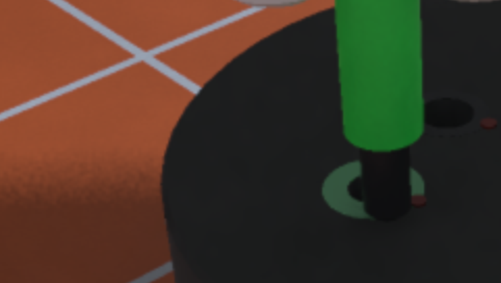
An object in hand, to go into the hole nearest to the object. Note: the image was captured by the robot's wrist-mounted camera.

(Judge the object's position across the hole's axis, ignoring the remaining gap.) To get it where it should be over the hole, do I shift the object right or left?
left
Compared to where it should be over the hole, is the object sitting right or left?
right
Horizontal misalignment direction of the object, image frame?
right
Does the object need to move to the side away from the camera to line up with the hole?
Yes
